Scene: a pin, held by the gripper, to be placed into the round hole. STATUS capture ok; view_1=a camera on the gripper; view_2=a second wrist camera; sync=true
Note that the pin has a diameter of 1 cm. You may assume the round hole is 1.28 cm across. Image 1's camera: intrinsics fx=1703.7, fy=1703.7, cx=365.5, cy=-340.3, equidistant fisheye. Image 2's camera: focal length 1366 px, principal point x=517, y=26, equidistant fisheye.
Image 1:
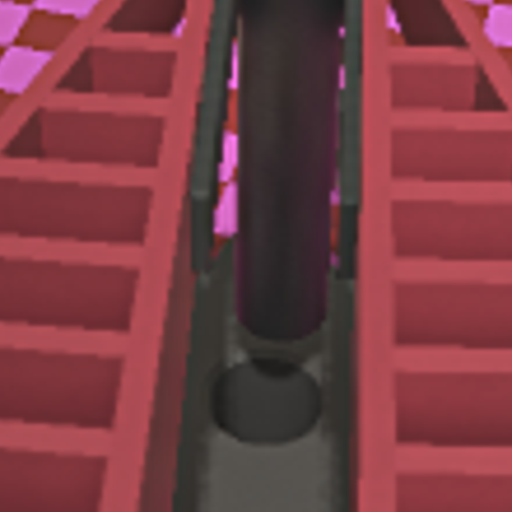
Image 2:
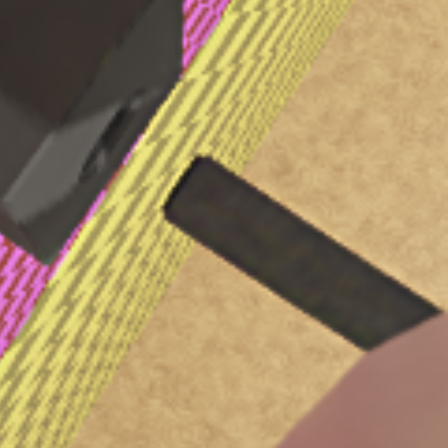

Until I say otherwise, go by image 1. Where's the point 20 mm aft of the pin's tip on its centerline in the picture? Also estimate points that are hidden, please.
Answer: x=285, y=183

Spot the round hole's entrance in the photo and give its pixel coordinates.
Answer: x=266, y=396

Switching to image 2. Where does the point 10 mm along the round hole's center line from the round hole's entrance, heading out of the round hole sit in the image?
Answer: x=178, y=180

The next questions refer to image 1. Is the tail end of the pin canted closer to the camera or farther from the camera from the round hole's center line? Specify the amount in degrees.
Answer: 1 degree farther

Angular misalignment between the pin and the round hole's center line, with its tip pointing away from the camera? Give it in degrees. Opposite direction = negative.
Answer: -1

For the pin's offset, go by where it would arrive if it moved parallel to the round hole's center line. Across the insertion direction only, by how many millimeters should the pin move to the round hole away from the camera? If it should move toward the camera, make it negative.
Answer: -4.0 mm

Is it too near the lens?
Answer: No

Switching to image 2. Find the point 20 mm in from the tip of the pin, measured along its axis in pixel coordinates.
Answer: x=310, y=270

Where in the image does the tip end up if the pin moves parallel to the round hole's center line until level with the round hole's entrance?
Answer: x=115, y=138

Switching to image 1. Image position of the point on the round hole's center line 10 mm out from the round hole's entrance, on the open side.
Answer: x=266, y=339

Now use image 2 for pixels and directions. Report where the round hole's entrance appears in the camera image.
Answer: x=112, y=135

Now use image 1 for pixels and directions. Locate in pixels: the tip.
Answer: x=281, y=314

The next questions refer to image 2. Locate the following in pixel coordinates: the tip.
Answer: x=178, y=182

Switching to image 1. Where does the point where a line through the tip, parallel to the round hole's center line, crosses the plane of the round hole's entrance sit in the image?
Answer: x=279, y=369

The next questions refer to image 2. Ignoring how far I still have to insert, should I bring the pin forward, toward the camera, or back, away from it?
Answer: I should bring it forward.

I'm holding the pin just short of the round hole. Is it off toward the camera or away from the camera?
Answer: It's off away from the camera.
